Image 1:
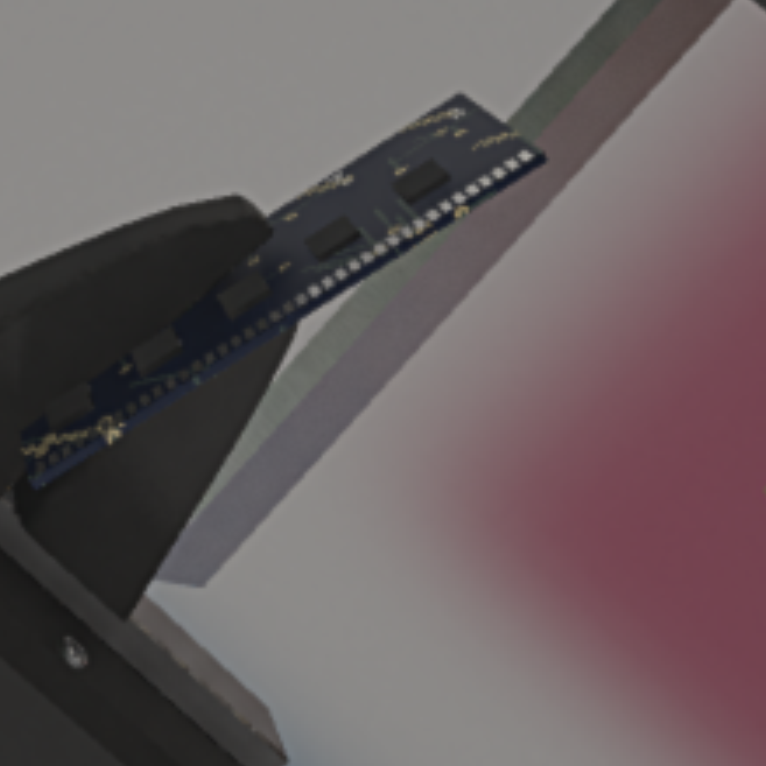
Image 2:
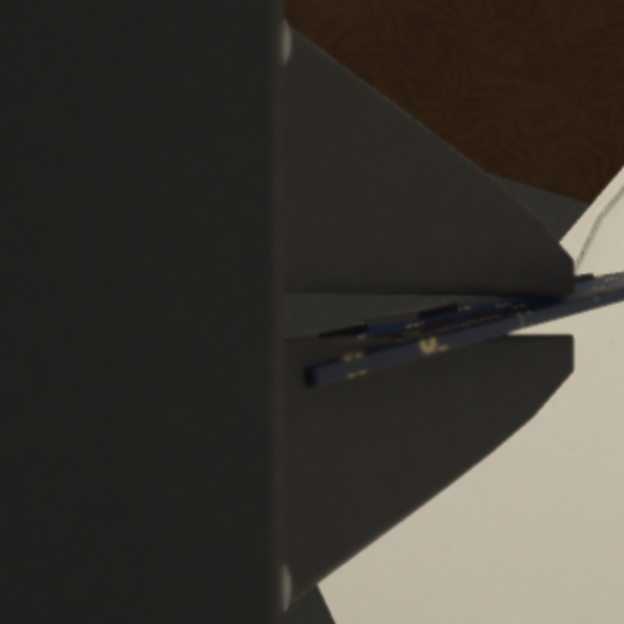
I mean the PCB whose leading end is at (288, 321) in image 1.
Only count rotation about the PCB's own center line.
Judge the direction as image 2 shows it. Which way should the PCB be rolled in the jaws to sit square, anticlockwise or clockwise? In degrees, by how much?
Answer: 10 degrees clockwise
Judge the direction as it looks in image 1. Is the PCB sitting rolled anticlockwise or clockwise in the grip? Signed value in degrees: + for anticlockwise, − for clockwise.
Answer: -10
